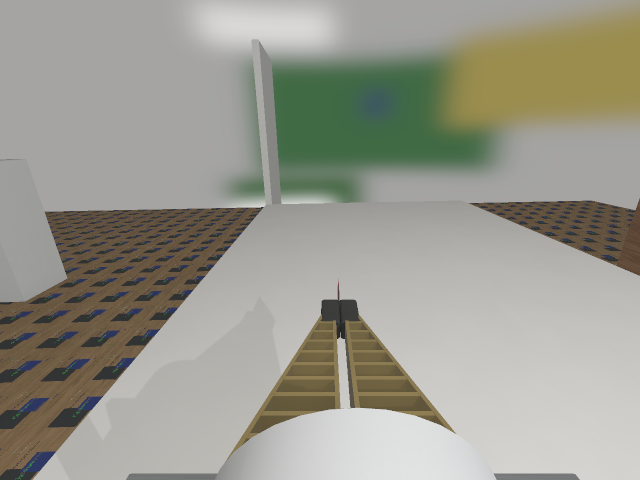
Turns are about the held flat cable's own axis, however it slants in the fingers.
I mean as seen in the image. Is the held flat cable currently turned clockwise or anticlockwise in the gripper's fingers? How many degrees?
0.0°
